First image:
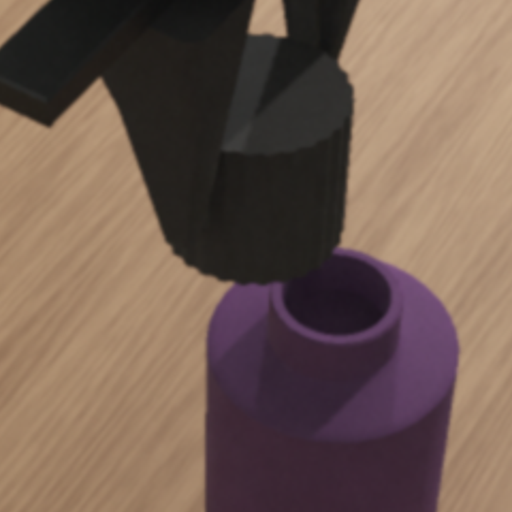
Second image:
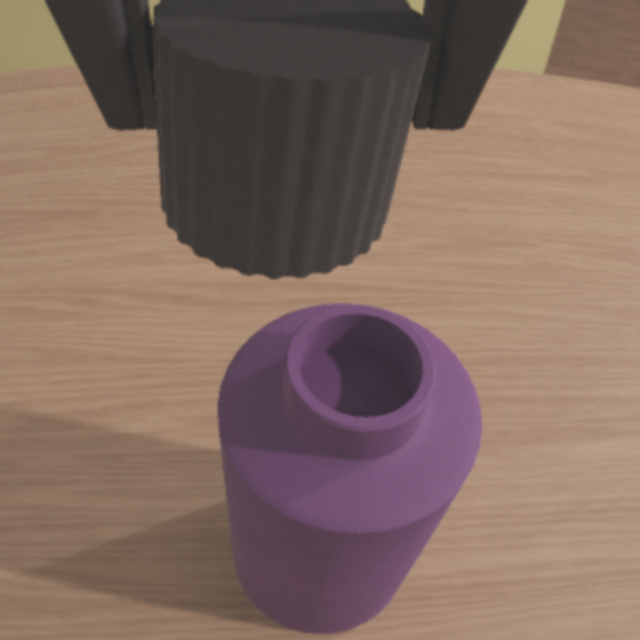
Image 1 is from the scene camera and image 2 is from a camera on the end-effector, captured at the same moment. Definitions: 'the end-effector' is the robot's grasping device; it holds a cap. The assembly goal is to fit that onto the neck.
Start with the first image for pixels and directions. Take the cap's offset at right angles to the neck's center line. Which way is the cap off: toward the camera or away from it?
Toward the camera, 9 mm.
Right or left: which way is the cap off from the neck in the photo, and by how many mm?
Left, 17 mm
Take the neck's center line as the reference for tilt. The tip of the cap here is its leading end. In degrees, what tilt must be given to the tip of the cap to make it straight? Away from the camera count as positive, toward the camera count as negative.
+3°
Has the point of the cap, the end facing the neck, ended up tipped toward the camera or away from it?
Toward the camera
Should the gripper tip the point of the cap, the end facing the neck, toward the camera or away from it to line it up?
Away from it
